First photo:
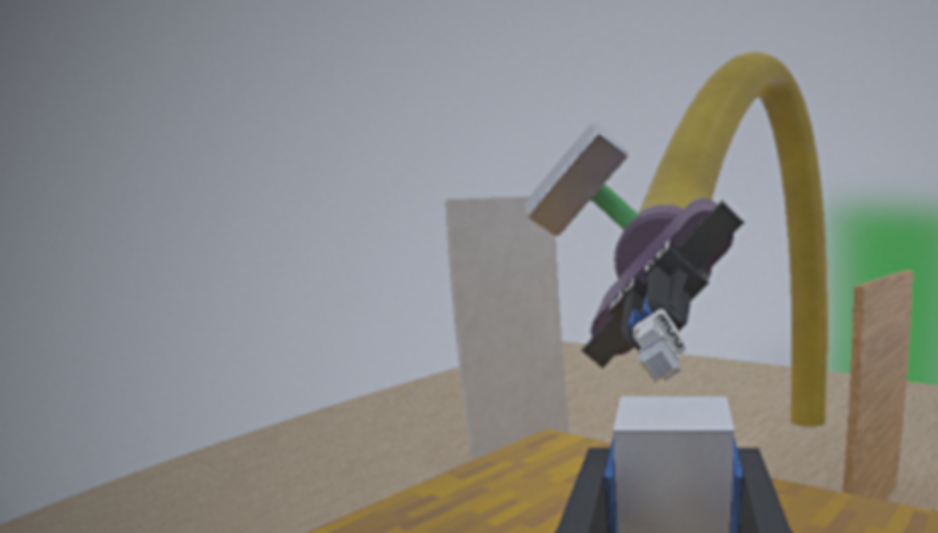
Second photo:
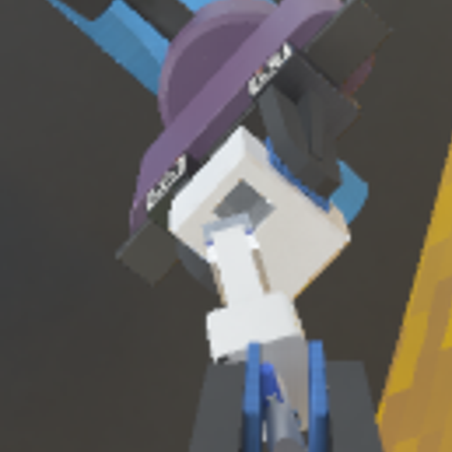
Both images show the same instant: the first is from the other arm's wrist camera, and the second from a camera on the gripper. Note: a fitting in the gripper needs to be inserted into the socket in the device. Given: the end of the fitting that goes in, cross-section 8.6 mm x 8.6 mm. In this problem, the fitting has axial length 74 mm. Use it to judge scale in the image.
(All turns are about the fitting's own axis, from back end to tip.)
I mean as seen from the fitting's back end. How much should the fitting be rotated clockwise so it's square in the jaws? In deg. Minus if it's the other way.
13
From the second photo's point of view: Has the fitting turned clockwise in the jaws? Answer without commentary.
No
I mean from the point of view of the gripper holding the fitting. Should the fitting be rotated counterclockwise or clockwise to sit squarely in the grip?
Clockwise
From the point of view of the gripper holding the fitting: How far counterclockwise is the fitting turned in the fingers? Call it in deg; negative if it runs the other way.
13
